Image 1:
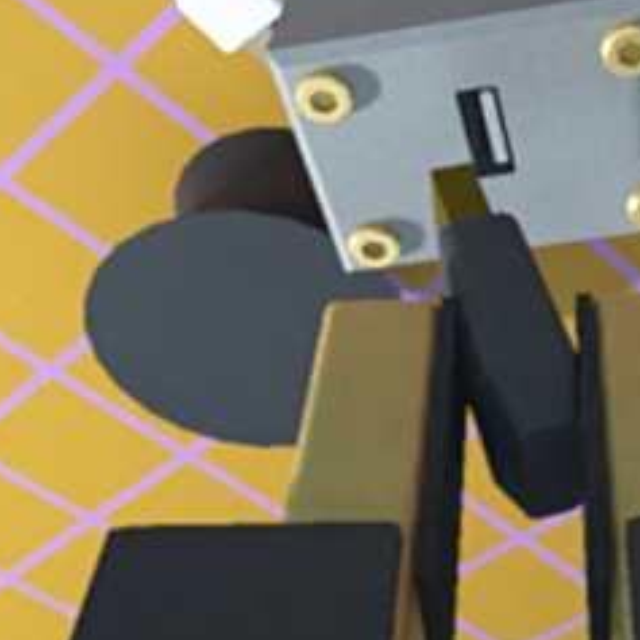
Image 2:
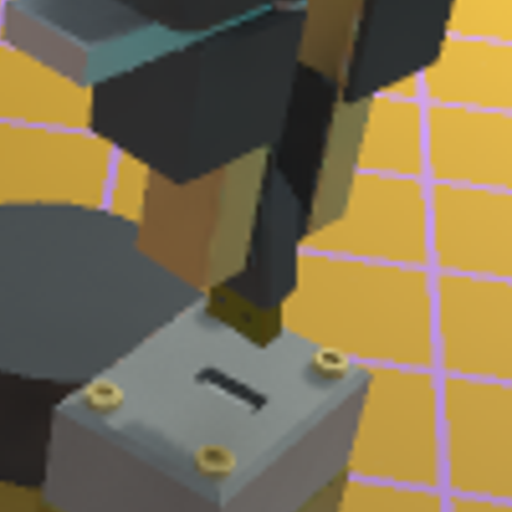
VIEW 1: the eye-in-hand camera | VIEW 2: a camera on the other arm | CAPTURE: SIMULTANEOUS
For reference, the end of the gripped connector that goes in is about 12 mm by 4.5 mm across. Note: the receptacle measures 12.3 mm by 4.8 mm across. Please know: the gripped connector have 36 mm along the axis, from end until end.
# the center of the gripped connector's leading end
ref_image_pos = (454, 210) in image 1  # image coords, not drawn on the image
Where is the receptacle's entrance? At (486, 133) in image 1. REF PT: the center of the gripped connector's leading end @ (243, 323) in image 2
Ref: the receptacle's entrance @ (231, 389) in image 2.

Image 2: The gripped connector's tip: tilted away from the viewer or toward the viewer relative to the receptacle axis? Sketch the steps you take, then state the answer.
Tip at (243, 323)
10 mm back along its center line: (244, 282)
If it were straight, that would be at (254, 273)
The difference has a component of 8.9 px toward the viewer
At about 3.69 px/mm, that's 8.9 / 3.69 = 2.4 mm
Its tail end leans asin(2.4 / 10) = 14° that way, so its tip points away from the viewer
Answer: away
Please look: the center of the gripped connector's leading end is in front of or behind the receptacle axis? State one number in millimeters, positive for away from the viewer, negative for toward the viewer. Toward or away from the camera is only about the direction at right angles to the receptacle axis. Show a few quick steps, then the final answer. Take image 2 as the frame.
Image 2: tip at (243, 323), receptacle at (231, 389)
Image 1: tip at (454, 210), receptacle at (486, 133)
Let g be the gap along the axis, d the offset away from image 2's camera, and s the offset to the right in image 2
s ≈ -0.2 mm
In image 2 it looks 10.8 mm out along the axis: 0.78 g + 0.63 d = 10.8
In image 1 it looks -2.9 mm across the axis (right is positive): -0.76 d - 0.65 s = -2.9
Solving: g = 10.6 mm, d = 4.0 mm
Answer: +4.0
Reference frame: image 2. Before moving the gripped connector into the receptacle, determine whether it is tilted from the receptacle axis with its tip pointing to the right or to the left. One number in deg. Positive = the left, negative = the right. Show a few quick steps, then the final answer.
Tip at (243, 323)
10 mm back along its center line: (244, 282)
If it were straight, that would be at (254, 273)
The difference has a component of 8.1 px to the left
At about 6.44 px/mm, that's 8.1 / 6.44 = 1.3 mm
Its tail end leans asin(1.3 / 10) = 7° that way, so its tip points to the right
Answer: -7
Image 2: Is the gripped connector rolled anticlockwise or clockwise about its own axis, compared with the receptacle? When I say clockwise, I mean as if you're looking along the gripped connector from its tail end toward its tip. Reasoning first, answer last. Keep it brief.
Across its tip, its midline runs from (216, 304) to (271, 342)
Matched to the receptacle, that would run from (213, 307) to (275, 339)
So it's rolled about 8° clockwise
Answer: clockwise
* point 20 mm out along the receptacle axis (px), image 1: (480, 250)
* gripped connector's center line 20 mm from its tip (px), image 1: (502, 336)
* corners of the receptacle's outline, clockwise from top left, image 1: (453, 91), (496, 84), (517, 173), (476, 179)
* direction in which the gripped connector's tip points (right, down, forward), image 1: [-0.26, -0.52, 0.82]
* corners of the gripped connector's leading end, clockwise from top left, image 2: (207, 311), (226, 296), (281, 334), (262, 351)
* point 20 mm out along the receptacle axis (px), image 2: (252, 291)
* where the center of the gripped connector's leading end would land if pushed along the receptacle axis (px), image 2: (233, 373)
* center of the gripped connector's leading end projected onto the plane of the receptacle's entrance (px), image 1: (459, 151)
